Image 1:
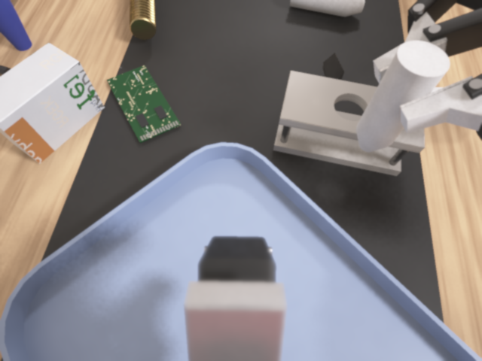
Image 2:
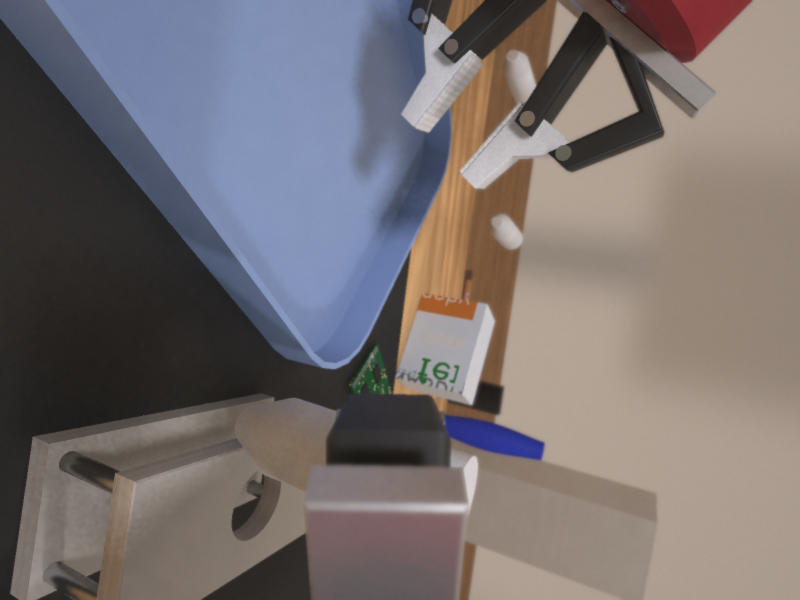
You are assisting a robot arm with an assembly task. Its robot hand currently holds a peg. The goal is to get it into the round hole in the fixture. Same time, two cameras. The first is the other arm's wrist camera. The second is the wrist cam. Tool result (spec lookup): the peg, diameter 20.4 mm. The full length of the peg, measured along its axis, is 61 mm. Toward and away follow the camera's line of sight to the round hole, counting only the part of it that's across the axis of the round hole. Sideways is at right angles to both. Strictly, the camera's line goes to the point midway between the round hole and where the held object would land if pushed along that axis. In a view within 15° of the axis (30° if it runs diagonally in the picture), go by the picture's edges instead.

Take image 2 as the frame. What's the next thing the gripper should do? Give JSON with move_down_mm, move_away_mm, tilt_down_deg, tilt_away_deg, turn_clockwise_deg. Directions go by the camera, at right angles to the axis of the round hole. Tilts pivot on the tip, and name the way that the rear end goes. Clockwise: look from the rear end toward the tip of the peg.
{"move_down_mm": 18.4, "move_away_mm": 20.9, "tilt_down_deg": -1, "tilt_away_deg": -1, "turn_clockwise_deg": 0}
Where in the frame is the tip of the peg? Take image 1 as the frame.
[367, 145]
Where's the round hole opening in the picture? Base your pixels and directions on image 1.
[351, 106]
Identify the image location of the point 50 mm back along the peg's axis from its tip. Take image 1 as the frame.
[409, 79]
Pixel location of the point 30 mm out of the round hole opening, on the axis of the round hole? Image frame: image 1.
[370, 69]
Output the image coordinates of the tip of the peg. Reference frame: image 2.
[246, 423]
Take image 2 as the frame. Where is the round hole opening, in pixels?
[257, 503]
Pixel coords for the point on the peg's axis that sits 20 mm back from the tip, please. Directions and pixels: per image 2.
[308, 445]
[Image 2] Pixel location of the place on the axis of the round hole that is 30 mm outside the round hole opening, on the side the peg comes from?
[346, 539]
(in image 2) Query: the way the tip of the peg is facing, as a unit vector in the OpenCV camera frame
[-0.90, -0.19, 0.40]
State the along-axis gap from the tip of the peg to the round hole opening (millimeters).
0 mm
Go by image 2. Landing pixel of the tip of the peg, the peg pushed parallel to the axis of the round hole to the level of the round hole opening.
[245, 422]
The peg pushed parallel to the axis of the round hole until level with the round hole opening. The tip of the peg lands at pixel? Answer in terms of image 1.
[367, 145]
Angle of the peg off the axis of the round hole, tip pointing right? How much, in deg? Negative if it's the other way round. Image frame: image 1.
+1
